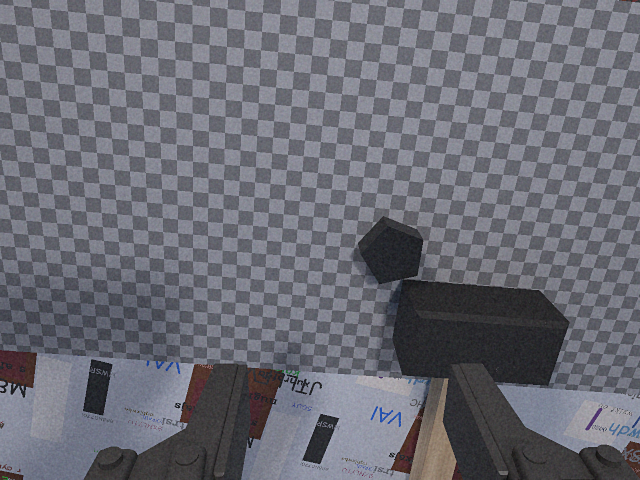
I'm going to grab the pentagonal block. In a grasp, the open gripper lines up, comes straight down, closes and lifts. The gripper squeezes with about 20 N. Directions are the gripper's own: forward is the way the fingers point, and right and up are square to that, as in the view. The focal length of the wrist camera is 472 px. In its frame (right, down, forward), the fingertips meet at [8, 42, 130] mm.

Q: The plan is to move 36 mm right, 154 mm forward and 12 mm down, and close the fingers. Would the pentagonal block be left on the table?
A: No

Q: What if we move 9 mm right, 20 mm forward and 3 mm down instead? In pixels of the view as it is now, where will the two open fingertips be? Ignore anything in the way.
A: [285, 359] and [455, 358]

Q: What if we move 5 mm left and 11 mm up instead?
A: [230, 359] and [433, 359]

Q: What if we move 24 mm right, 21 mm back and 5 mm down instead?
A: [341, 467] and [567, 466]

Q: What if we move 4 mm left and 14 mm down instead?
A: [236, 434] and [425, 433]

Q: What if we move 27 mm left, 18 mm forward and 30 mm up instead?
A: [158, 264] and [348, 265]

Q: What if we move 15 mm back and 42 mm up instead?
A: [231, 279] and [486, 279]
